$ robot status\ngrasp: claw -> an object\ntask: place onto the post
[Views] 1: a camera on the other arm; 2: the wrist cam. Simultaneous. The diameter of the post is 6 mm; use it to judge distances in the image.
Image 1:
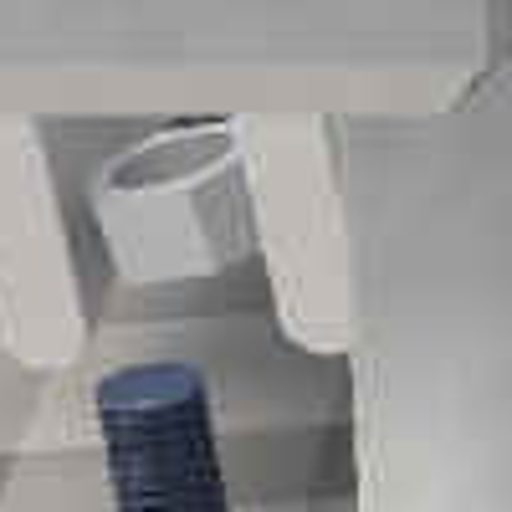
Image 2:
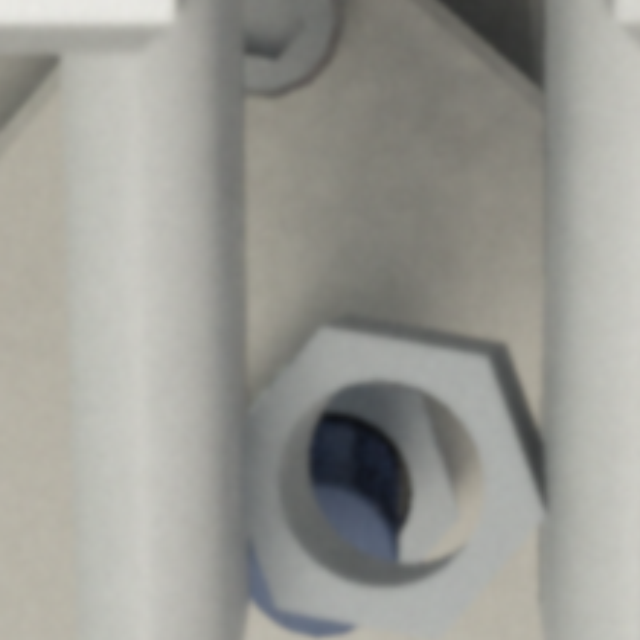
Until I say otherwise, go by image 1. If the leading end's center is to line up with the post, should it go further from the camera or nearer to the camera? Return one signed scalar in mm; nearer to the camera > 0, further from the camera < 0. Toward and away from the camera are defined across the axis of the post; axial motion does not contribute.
3
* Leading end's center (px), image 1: (203, 245)
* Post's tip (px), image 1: (147, 382)
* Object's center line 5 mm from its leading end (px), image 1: (172, 162)
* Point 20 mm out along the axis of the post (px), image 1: (78, 34)
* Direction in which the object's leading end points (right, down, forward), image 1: [0.23, 0.86, 0.45]
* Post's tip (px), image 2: (318, 560)
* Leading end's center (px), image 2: (406, 463)
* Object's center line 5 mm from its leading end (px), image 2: (381, 483)
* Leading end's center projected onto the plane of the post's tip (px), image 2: (406, 442)
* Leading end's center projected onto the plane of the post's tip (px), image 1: (223, 346)
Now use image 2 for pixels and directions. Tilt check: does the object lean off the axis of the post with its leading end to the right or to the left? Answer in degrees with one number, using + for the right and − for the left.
9.4
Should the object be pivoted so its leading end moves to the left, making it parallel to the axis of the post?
Yes
